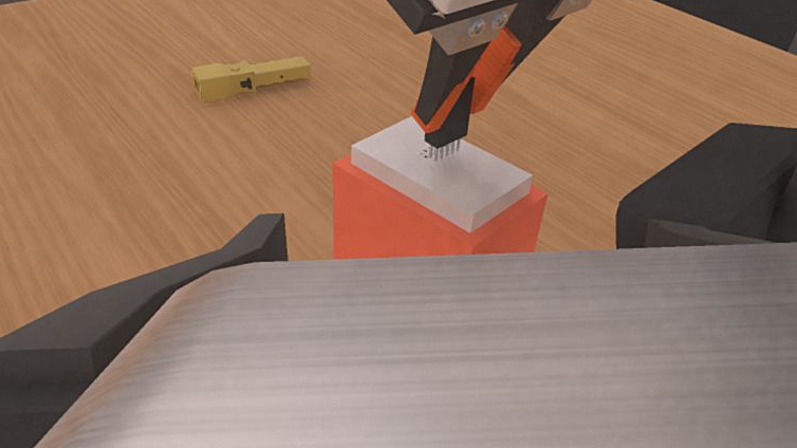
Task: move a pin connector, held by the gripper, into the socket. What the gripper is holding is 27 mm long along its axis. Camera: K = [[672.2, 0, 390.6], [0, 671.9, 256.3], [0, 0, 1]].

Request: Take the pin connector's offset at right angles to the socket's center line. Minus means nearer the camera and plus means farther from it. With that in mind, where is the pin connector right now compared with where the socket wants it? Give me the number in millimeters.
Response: -5.1 mm

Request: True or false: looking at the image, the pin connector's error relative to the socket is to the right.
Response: True

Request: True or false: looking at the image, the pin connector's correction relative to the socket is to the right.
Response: False
